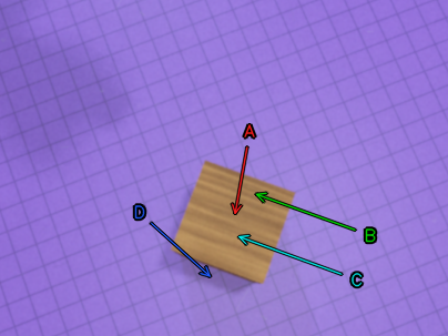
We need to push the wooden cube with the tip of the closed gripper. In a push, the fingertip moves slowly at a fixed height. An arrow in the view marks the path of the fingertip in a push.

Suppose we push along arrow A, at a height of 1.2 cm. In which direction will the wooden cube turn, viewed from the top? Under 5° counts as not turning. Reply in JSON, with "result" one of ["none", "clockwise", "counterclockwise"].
{"result": "none"}
